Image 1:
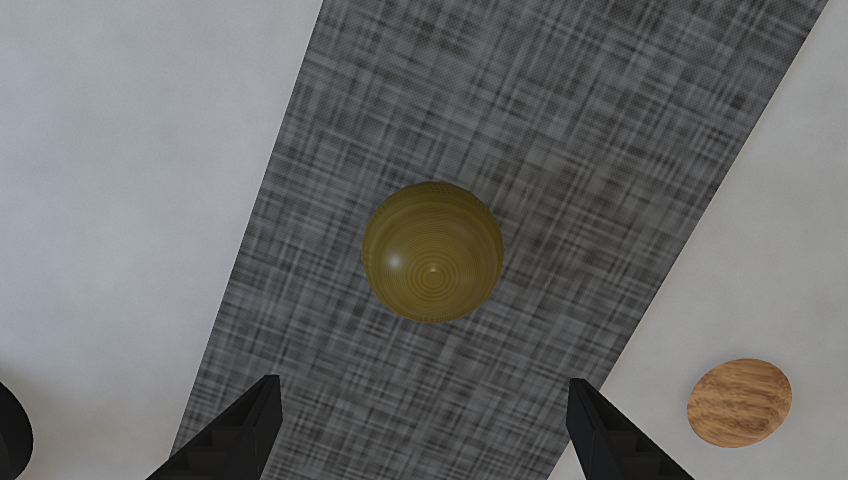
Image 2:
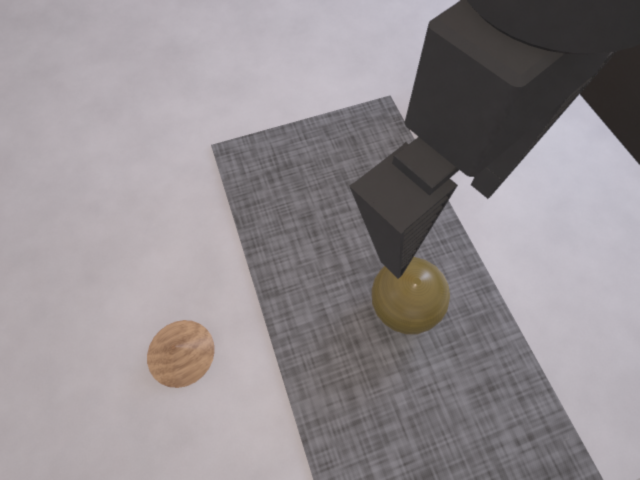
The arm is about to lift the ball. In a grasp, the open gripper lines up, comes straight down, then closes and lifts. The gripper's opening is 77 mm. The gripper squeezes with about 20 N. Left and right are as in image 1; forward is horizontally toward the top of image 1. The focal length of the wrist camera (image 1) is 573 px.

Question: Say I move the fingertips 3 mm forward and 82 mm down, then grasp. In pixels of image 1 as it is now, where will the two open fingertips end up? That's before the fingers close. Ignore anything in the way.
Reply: (331, 277) and (521, 279)

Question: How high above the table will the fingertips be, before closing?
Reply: 58 mm

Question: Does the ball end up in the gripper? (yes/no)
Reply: no

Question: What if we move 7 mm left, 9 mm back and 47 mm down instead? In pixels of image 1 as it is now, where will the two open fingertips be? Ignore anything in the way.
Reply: (294, 344) and (513, 346)

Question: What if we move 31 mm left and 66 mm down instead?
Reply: (240, 299) and (444, 302)

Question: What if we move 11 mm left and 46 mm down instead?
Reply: (282, 322) and (505, 324)

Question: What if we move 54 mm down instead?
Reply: (317, 313) and (532, 315)
